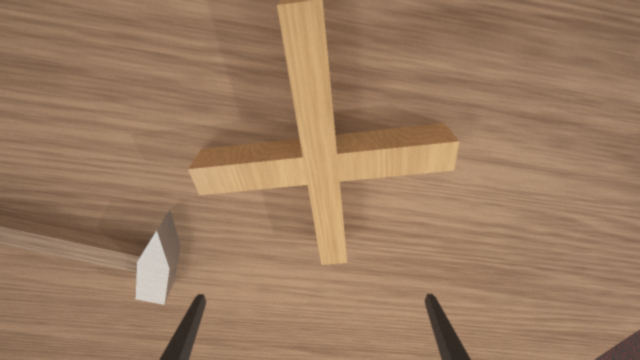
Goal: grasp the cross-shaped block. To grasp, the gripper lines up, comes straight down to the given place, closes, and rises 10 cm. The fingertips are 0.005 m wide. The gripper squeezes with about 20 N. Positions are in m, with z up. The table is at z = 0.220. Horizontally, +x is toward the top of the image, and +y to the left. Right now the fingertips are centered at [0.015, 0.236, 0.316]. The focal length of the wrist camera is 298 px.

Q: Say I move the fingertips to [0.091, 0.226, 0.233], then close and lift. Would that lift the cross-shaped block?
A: Yes

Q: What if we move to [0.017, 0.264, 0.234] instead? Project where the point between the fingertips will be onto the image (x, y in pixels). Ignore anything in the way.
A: [267, 163]

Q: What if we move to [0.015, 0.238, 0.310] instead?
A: [311, 281]
